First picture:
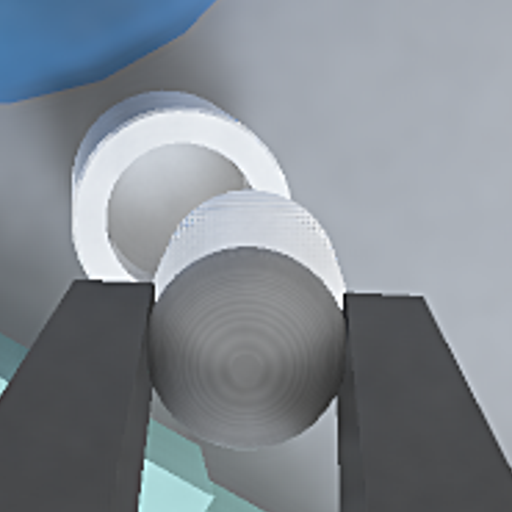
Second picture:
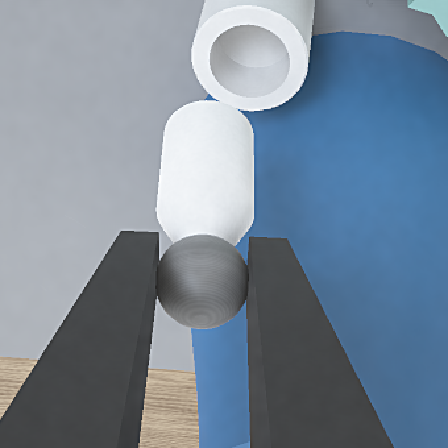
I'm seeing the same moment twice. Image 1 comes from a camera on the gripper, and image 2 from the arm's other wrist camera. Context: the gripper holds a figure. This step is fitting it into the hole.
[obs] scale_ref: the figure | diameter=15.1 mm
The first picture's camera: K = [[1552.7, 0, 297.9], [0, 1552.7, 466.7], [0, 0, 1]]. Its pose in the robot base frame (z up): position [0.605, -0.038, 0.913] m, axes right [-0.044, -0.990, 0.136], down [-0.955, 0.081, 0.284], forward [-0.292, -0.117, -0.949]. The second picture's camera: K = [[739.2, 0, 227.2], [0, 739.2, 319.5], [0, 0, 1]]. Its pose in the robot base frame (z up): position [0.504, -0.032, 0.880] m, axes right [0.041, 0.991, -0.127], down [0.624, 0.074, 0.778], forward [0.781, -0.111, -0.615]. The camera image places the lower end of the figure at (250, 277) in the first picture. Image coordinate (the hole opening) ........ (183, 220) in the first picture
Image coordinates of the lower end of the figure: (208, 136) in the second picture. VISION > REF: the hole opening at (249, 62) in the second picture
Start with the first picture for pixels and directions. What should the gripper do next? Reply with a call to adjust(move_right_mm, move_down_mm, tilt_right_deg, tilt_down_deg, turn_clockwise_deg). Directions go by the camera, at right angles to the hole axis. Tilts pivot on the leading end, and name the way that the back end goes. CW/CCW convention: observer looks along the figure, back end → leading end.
adjust(-4.2, -1.6, 6, 1, 0)

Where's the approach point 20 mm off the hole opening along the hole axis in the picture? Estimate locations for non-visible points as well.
(197, 250)

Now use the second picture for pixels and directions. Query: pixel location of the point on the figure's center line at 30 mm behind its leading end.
(202, 270)

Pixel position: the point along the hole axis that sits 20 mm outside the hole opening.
(236, 127)

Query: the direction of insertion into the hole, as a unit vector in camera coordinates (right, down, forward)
[0.13, -0.78, 0.62]

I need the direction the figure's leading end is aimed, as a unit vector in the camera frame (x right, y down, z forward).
[0.01, -0.80, 0.60]

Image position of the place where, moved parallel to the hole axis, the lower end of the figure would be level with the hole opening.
(227, 53)

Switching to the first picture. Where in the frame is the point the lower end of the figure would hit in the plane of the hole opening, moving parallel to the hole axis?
(224, 235)

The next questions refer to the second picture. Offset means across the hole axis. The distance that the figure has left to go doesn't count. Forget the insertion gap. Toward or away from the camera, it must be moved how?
Away from the camera
